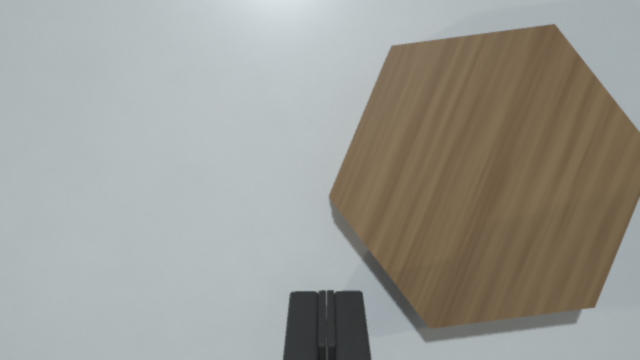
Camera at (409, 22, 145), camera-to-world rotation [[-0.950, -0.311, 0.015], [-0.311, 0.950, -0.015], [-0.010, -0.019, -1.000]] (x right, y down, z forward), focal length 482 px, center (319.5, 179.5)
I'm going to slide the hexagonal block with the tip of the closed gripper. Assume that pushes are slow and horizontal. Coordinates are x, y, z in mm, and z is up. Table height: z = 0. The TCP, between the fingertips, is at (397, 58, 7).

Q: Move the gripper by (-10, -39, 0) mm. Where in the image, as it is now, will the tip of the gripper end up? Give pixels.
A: (401, 202)

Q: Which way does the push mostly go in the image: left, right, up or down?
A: up

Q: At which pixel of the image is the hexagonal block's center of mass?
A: (484, 176)

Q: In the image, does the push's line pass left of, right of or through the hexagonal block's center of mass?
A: Left of it

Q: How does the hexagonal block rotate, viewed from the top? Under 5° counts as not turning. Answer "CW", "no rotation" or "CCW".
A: CW
